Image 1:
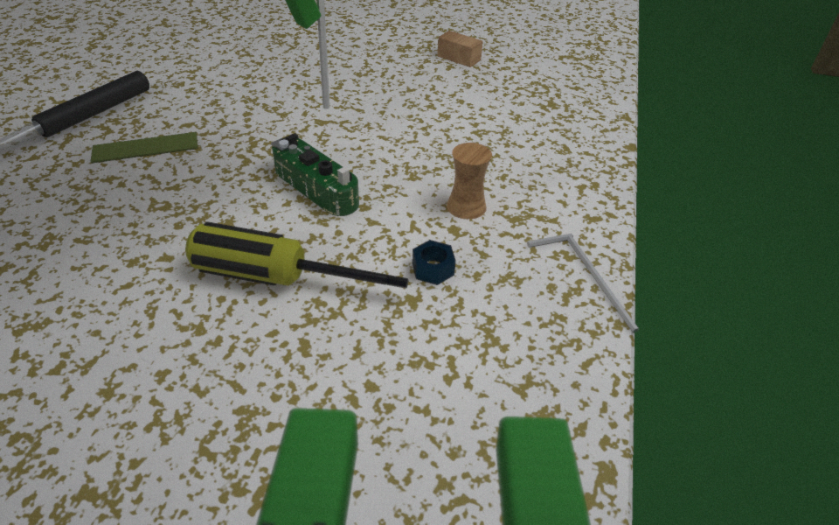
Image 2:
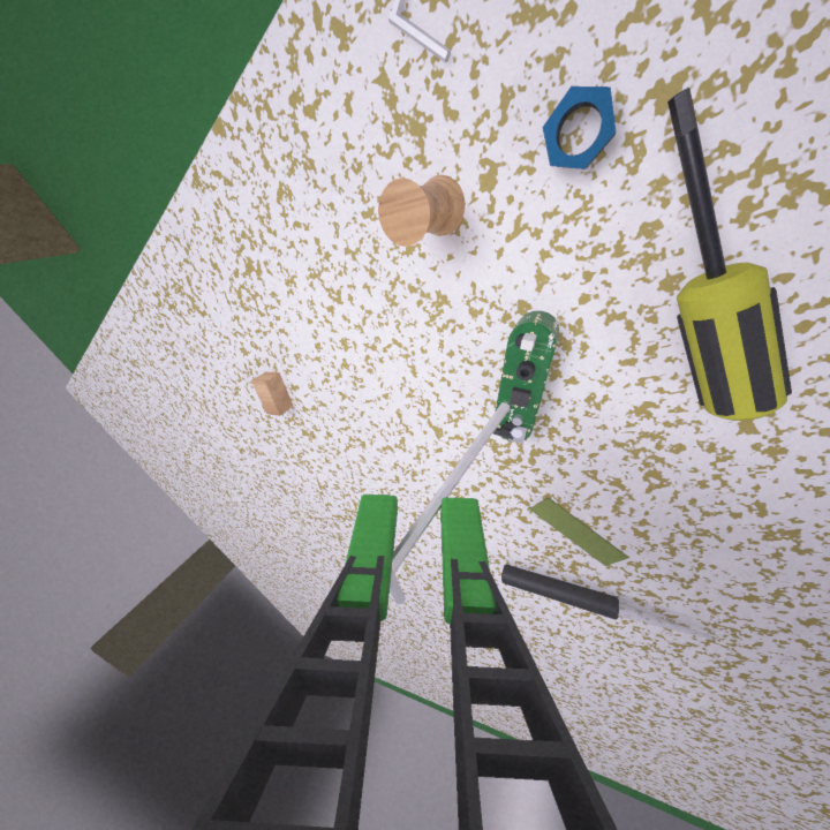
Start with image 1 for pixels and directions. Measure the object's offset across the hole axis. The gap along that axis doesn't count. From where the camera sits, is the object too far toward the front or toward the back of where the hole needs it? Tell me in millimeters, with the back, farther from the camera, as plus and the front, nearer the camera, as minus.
-3 mm
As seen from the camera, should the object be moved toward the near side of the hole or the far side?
far
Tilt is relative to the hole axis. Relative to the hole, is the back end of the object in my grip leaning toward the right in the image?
Yes
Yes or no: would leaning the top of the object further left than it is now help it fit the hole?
yes
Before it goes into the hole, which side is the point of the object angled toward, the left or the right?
It's angled toward the left.
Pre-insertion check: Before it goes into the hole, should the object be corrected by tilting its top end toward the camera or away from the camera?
Its top end should be tilted 16° toward the camera.
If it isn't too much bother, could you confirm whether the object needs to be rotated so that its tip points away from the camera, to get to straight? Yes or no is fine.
Yes
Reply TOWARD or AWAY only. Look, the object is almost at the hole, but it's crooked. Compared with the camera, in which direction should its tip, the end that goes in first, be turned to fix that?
AWAY
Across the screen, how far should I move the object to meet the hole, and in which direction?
3 mm to the left
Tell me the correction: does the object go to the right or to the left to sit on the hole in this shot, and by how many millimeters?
To the left, 3 millimeters
